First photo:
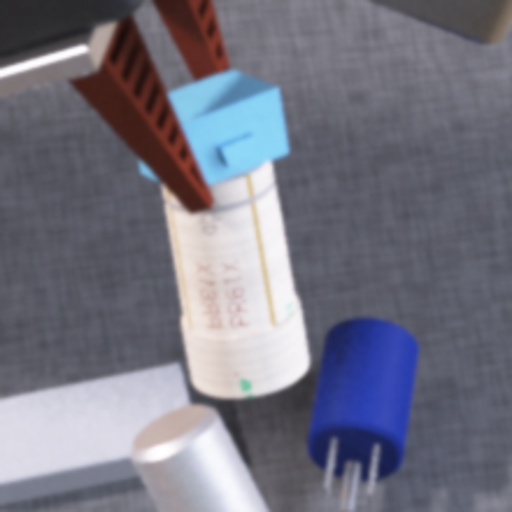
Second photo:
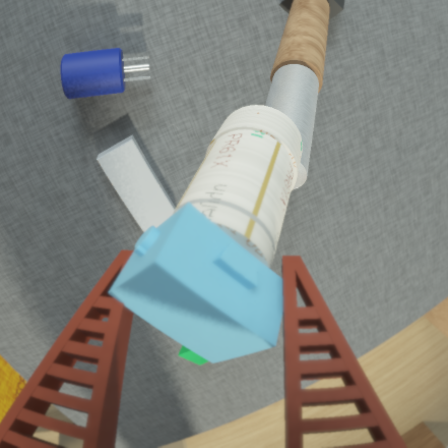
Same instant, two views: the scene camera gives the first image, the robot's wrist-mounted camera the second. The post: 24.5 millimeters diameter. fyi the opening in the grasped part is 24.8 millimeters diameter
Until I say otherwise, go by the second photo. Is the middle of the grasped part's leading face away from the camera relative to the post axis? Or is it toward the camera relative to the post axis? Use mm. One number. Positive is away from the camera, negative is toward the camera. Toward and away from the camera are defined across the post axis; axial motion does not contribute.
-23.7

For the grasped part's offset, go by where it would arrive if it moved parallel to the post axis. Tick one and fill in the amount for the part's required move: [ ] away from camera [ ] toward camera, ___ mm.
Away from camera, 23.7 mm

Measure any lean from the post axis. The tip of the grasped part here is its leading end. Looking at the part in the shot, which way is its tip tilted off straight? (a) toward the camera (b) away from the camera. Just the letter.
b

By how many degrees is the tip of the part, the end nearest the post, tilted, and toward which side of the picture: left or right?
3° to the right

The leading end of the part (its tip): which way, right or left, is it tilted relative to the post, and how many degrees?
Right, 3°
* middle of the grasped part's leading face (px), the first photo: [250, 370]
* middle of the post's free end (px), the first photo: [169, 427]
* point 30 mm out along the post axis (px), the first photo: [115, 325]
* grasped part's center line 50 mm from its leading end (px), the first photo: [218, 182]
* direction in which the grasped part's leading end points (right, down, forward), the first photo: [0.16, 0.85, 0.50]
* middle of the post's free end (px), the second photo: [276, 176]
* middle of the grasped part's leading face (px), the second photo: [260, 143]
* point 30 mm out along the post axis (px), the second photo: [262, 241]
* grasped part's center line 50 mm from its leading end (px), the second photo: [218, 247]
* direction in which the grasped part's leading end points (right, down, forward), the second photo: [0.19, -0.48, 0.86]
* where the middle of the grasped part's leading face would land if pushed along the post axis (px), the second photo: [263, 131]
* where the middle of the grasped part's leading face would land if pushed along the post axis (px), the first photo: [260, 390]

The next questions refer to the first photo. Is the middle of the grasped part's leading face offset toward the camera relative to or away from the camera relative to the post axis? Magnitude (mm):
toward, 7.0 mm

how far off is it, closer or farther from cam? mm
closer, 7.0 mm
